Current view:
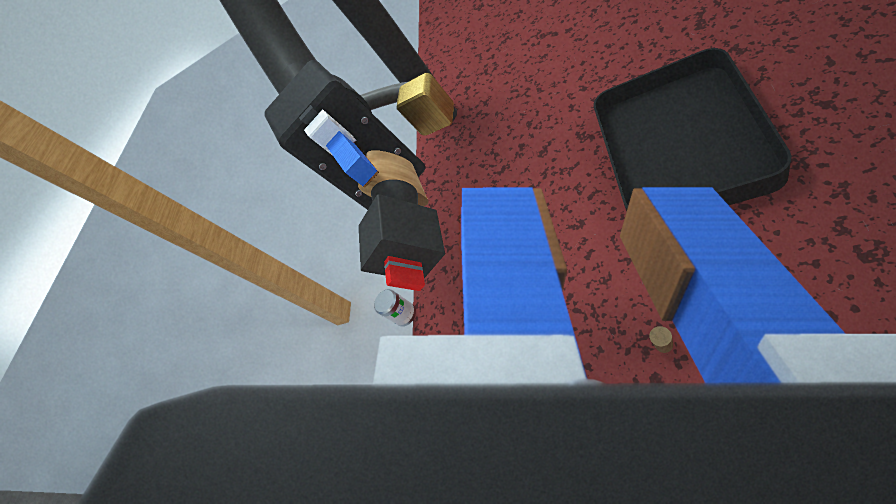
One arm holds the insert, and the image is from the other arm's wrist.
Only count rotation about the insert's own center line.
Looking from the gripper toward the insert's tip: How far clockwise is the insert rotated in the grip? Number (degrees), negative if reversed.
25.6

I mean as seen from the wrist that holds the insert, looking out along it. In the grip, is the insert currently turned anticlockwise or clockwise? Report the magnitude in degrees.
25.6 degrees clockwise

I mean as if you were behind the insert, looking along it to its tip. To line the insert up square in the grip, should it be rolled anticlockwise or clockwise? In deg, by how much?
25.6 degrees anticlockwise

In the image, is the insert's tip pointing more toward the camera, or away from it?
toward
